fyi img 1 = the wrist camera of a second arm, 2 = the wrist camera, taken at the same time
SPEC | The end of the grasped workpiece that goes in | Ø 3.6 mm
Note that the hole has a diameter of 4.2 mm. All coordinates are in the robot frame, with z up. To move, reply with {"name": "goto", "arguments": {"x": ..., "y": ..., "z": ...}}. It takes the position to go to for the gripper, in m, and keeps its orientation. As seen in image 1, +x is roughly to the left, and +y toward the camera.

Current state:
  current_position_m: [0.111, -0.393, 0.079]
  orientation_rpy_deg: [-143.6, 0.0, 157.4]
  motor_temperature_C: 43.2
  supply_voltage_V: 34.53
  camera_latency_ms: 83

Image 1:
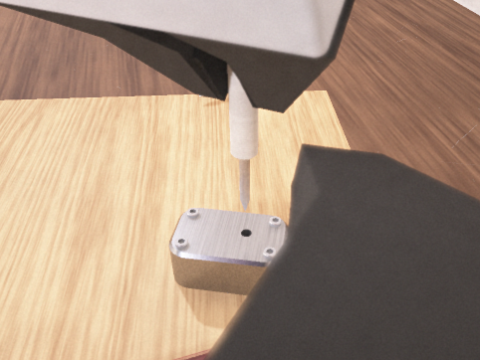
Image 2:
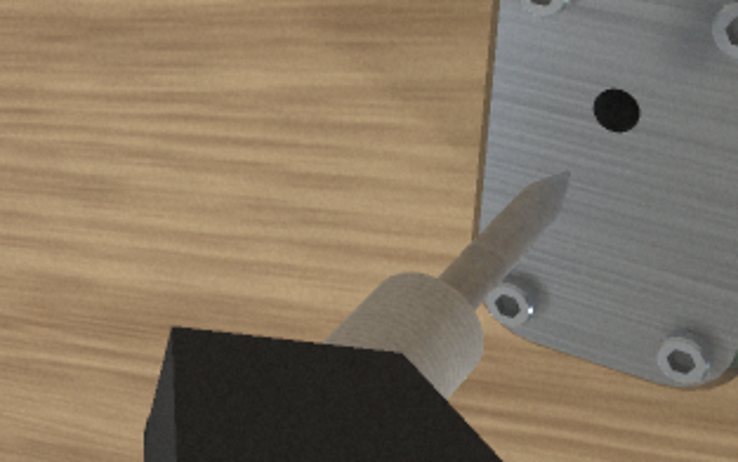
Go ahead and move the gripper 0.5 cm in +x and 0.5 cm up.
{"name": "goto", "arguments": {"x": 0.116, "y": -0.393, "z": 0.084}}
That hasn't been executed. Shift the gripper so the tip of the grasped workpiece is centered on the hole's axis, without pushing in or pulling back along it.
{"name": "goto", "arguments": {"x": 0.111, "y": -0.394, "z": 0.079}}
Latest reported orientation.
[-143.6, 0.0, 157.4]
